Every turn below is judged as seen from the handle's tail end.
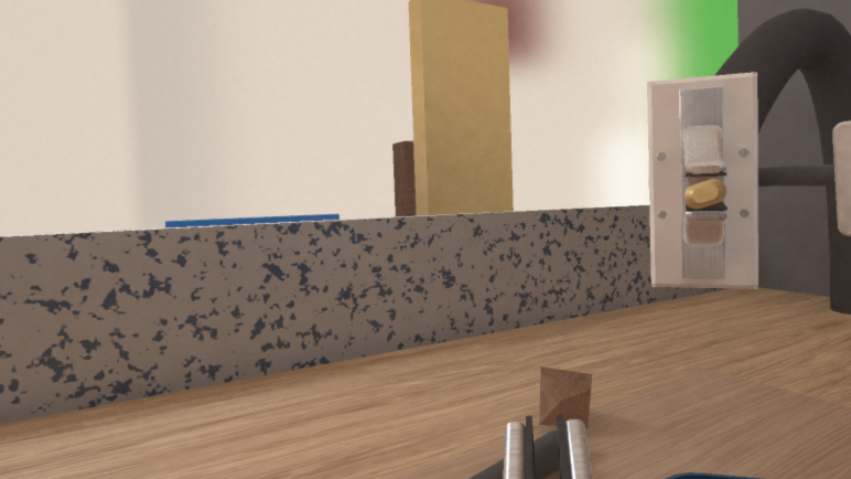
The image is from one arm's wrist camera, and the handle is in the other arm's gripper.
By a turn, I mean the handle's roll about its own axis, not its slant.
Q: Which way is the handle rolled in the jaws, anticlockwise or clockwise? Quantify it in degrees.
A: 17° clockwise

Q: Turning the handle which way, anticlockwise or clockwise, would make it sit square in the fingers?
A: Anticlockwise
